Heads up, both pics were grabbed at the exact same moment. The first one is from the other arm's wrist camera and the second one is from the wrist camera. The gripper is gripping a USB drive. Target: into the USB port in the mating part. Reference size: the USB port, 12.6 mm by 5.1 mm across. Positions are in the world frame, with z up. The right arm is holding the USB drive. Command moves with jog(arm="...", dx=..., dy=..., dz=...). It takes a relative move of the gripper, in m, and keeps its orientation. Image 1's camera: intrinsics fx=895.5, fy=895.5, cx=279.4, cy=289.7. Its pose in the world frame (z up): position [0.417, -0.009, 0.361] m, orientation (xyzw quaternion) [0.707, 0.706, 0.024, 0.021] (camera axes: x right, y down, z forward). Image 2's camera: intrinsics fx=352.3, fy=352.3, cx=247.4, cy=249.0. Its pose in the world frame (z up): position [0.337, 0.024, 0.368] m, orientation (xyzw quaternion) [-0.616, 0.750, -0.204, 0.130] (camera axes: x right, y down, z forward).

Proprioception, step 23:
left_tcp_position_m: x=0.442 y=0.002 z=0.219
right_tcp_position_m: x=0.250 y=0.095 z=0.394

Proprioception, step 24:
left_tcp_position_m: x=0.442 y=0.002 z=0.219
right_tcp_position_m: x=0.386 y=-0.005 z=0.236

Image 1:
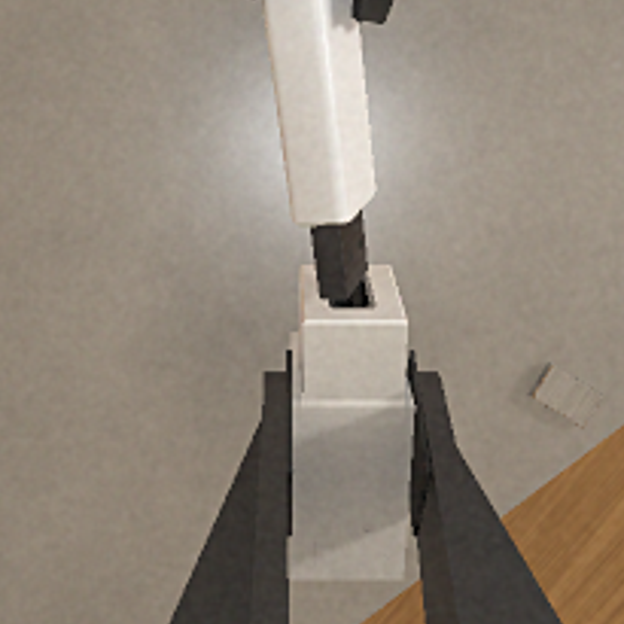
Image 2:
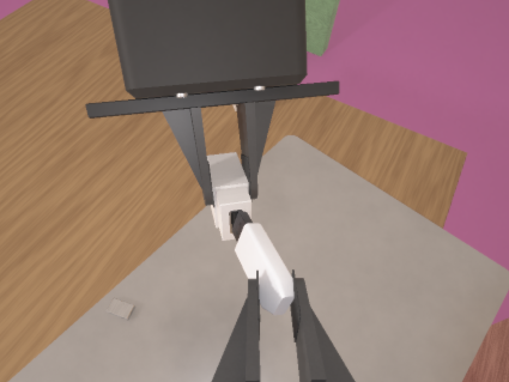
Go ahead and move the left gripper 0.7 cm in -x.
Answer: jog(arm="left", dx=-0.007, dy=0.000, dz=0.000)

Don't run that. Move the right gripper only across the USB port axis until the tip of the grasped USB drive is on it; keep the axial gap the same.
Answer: jog(arm="right", dx=0.000, dy=0.001, dz=-0.001)
